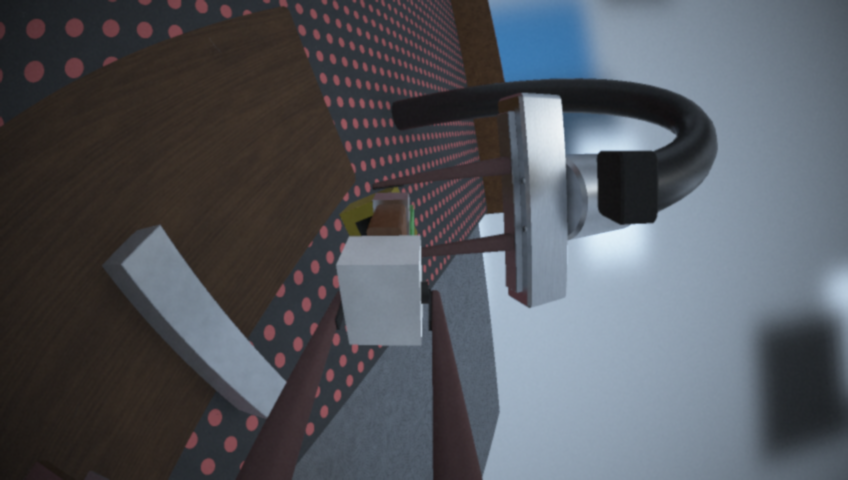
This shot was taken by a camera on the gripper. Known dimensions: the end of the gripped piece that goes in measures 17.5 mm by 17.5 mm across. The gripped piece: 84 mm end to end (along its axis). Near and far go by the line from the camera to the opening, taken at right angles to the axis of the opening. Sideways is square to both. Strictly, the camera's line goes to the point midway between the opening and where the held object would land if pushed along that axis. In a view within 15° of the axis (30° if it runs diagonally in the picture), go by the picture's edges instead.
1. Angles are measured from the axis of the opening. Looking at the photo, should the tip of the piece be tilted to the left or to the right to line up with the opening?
To the right.

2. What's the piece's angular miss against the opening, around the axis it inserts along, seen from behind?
21.5 degrees clockwise

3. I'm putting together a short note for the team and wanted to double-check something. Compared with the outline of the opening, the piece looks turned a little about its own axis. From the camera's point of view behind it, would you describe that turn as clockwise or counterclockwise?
Clockwise

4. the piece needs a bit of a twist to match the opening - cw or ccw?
ccw

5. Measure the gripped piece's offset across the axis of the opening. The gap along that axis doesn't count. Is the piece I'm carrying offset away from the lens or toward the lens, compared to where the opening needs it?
It's offset toward the lens.

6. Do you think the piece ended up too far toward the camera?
Yes

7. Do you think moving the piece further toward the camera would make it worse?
Yes

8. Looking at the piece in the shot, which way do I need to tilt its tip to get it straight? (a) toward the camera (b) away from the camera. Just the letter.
b

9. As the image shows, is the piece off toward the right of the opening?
Yes

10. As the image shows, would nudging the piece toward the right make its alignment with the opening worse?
Yes

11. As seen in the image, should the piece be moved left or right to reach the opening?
Left
